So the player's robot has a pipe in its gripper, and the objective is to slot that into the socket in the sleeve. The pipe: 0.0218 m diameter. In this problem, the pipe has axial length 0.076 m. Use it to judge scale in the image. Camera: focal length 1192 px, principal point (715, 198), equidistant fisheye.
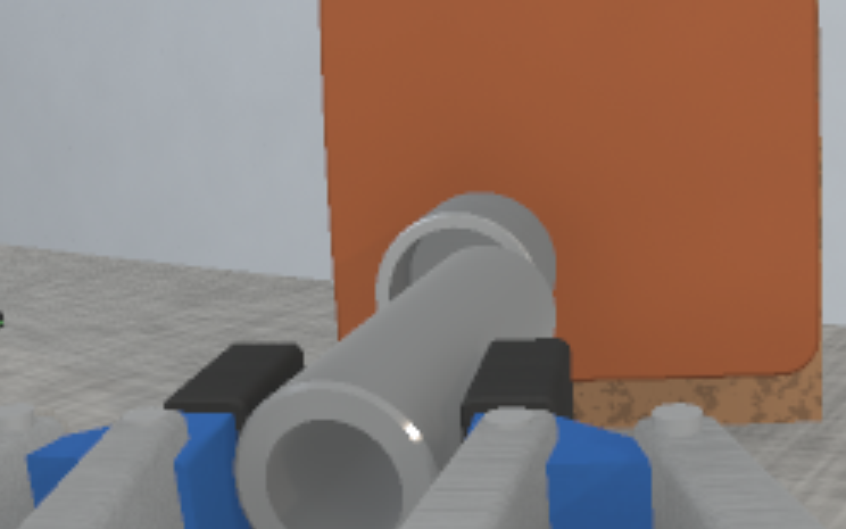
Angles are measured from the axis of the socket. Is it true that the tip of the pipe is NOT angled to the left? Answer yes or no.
yes
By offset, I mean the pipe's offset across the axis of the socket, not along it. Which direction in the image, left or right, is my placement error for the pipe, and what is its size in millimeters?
Right, 6.6 mm
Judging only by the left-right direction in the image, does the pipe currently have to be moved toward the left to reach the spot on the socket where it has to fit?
Yes
